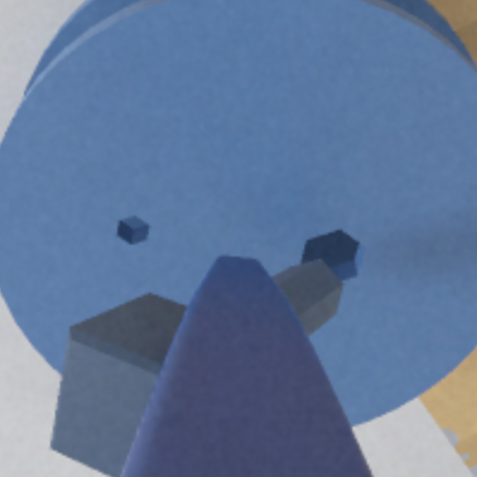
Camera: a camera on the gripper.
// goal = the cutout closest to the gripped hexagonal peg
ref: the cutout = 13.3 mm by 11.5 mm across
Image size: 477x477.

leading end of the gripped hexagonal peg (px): [313, 290]
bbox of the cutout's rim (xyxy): [299, 230, 365, 285]
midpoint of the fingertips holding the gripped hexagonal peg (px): [225, 331]
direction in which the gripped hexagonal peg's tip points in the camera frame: [0.41, 0.03, 0.91]
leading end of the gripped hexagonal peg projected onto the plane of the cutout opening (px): [308, 258]
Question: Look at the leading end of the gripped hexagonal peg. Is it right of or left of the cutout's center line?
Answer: left
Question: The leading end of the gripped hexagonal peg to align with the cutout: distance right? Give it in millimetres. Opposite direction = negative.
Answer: +4.4
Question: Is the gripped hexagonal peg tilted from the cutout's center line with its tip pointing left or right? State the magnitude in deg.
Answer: right, 20°
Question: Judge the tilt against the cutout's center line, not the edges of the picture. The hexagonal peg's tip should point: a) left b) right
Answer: a
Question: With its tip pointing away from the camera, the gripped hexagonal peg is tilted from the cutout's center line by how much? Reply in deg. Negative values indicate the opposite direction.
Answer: +27
